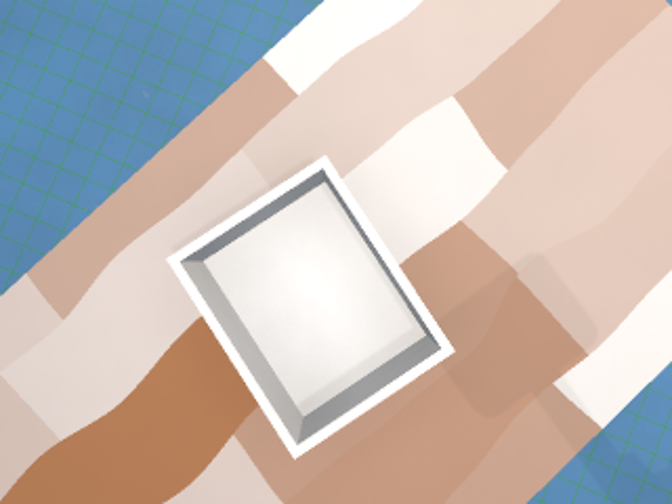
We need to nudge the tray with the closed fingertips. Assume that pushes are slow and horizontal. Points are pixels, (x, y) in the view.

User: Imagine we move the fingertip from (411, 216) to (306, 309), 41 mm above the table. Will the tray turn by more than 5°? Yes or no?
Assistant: No
